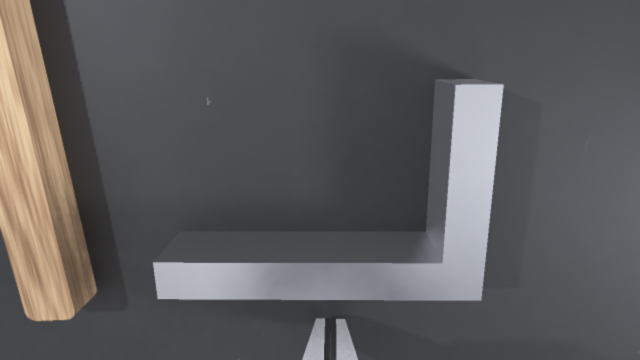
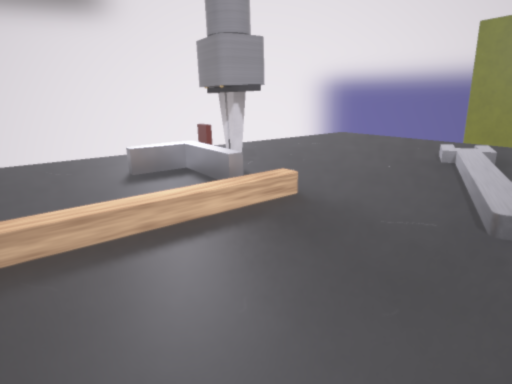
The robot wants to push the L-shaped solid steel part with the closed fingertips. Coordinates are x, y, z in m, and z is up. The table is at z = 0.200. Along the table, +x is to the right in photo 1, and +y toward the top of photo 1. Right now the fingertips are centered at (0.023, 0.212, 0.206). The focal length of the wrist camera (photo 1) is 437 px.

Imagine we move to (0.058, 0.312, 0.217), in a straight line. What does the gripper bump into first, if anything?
The L-shaped solid steel part

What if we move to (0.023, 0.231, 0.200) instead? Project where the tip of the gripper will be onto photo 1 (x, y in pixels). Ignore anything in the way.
(330, 277)
